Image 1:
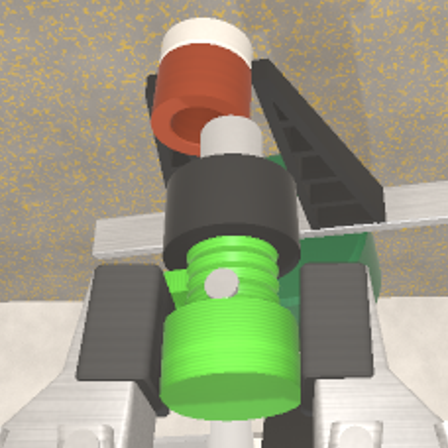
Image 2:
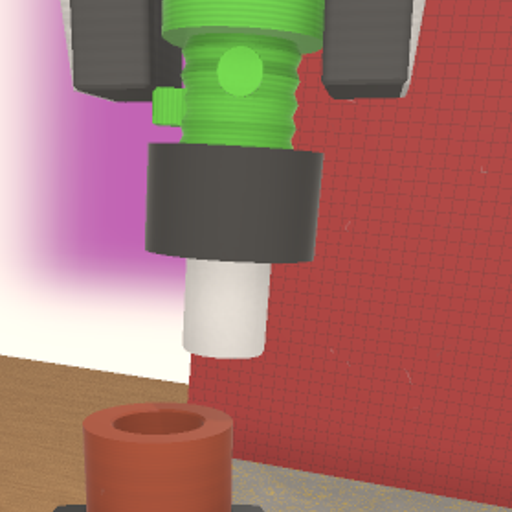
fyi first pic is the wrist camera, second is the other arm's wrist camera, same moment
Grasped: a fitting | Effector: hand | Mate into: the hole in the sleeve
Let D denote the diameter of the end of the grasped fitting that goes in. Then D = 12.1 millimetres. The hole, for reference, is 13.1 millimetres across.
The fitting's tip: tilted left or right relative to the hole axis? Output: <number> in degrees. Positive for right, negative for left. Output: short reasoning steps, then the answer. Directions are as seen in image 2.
Tip at [223, 350]
30 mm back along its center line: [236, 132]
If it were straight, that would be at [224, 131]
The difference has a component of 12.2 px right
At about 7.33 px/mm, that's 12.2 / 7.33 = 1.7 mm
Its rear end leans asin(1.7 / 30) = 3° that way, so its tip points left
Answer: -3

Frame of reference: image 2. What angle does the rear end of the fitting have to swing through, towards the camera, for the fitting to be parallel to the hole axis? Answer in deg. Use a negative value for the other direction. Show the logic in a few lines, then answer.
If it were straight, the fitting would be seen about 79° from end-on
It's seen about 79° from end-on
Its rear end leans 79 - 79 = 0°
Answer: 0

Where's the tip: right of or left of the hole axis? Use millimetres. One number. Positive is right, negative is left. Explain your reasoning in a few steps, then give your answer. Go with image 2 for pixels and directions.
Tip at [223, 350], hole at [158, 421]
Gap along the axis ≈ 8.7 mm
Pushed straight in, it lands at [222, 408]
Its miss has a component of 64.5 px right
Scale that way ≈ 6.8 px/mm
Offset = 64.5 / 6.8 = 9.5 mm
Answer: 9.5

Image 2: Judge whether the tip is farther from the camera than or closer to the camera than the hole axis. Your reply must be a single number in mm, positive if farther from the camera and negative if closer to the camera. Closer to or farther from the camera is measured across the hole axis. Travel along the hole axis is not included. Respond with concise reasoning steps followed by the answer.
Image 2: tip at [223, 350], hole at [158, 421]
Image 1: tip at [231, 133], hole at [200, 127]
Let g be the gap along the axis, d the offset away from image 2's camera, and s the offset to the right in image 2
s ≈ 9.5 mm
In image 2 it looks 10.2 mm out along the axis: 0.96 g + 0.27 d - 0.01 s = 10.2
In image 1 it looks 0.7 mm out along the axis: 0.79 g - 0.57 d - 0.23 s = 0.7
Solving: g = 8.7 mm, d = 7.1 mm
Answer: 7.1
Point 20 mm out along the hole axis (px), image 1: [193, 205]
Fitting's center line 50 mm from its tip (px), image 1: [233, 384]
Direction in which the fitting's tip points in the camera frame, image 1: [-0.07, -0.82, 0.57]
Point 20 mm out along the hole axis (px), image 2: [155, 278]
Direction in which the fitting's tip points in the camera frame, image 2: [-0.06, 0.94, 0.32]
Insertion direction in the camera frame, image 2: [0.00, 0.95, 0.32]
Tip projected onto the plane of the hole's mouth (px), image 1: [233, 100]
